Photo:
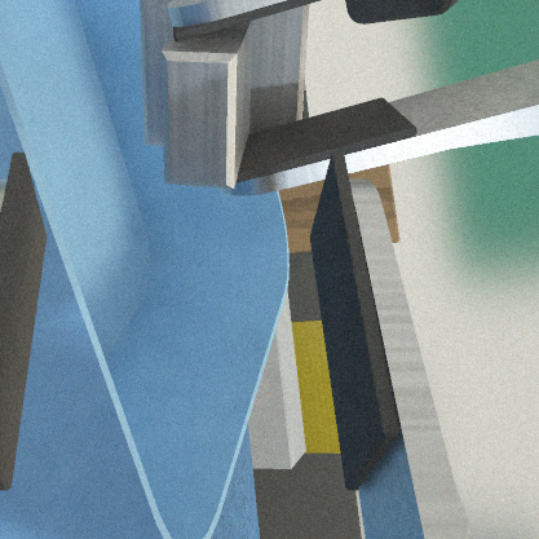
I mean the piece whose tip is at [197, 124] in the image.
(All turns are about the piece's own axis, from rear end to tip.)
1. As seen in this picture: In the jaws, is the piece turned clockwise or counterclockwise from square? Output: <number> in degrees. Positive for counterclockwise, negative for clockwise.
-16
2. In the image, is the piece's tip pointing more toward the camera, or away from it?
toward
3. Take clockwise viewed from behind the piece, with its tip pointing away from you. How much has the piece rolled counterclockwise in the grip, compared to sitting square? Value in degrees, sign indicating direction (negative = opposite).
+16
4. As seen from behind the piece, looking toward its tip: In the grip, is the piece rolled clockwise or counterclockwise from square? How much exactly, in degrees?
16° counterclockwise
